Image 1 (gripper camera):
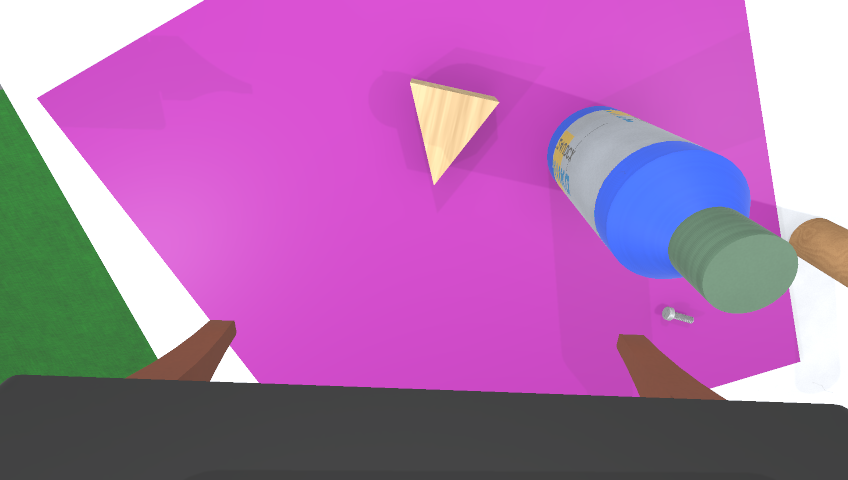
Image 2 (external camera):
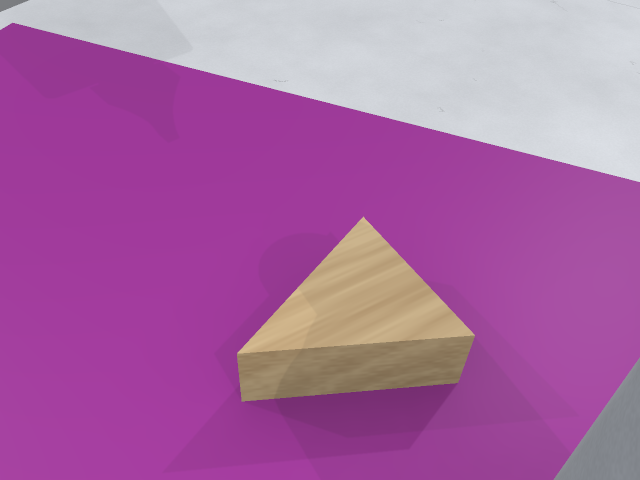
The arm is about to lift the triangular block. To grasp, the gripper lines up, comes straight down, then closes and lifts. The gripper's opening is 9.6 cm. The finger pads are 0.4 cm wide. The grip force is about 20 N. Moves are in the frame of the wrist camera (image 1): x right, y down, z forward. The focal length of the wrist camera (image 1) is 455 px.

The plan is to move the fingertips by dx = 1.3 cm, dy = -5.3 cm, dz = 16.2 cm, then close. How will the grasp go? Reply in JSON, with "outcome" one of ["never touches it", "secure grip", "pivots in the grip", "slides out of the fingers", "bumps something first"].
{"outcome": "never touches it"}
